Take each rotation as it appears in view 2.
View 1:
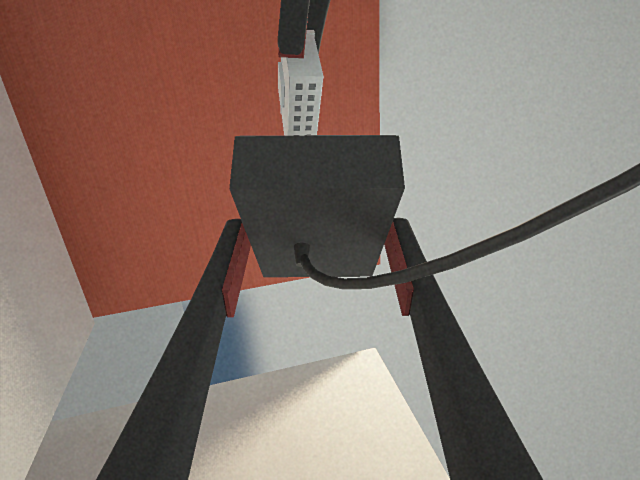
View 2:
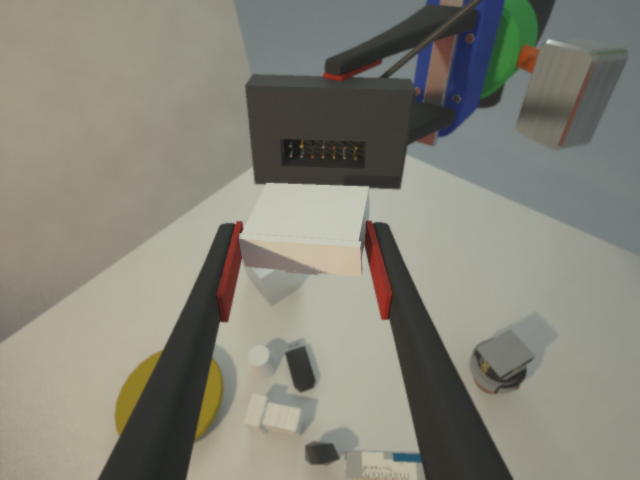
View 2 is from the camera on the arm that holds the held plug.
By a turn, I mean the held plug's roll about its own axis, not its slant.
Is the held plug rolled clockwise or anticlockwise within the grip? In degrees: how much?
7° anticlockwise
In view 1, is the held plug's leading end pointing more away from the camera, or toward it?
toward
